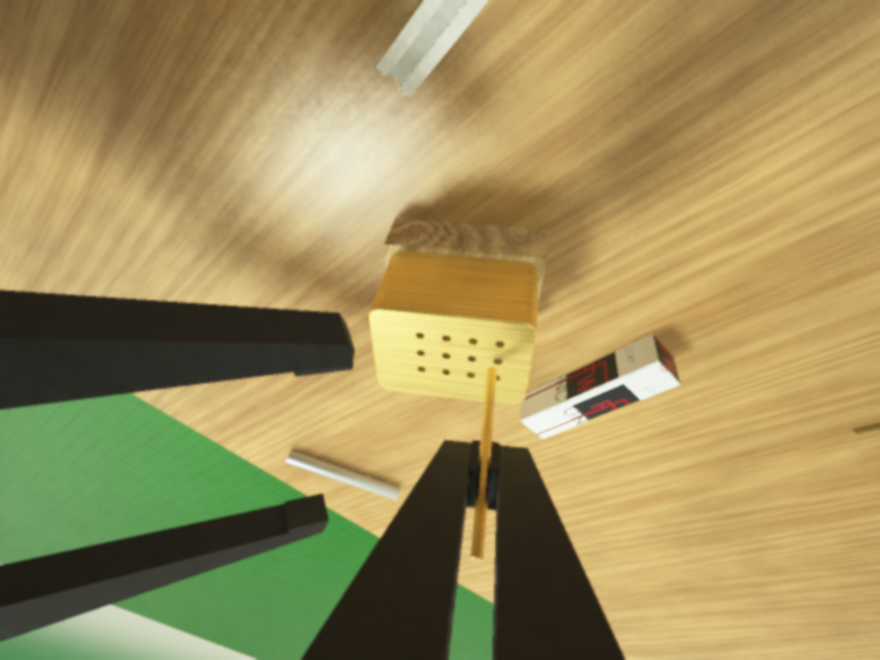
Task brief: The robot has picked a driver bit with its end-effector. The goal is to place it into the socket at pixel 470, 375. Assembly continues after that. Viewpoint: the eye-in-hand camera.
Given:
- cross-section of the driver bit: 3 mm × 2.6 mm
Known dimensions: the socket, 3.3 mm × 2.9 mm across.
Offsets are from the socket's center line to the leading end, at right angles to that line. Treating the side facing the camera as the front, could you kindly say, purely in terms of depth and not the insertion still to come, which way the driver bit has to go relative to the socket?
Toward the back
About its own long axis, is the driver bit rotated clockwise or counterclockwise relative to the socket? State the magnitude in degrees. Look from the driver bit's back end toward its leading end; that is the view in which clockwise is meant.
Hard to tell from this view: probably between 40° clockwise and 13° counterclockwise. A closer look or another angle would help.
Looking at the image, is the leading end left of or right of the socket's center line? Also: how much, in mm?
6.5 mm right
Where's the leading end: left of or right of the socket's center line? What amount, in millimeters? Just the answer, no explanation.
6.5 mm right
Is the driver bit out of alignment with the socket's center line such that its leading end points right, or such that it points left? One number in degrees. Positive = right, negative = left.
-1
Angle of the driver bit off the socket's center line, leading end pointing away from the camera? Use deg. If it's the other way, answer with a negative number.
0
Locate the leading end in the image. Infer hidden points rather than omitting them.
(492, 369)
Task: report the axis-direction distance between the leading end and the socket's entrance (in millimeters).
3.5
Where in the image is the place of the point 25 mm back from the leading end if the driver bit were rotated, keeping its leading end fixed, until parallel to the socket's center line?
(485, 436)
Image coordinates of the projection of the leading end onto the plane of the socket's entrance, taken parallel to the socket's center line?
(493, 361)
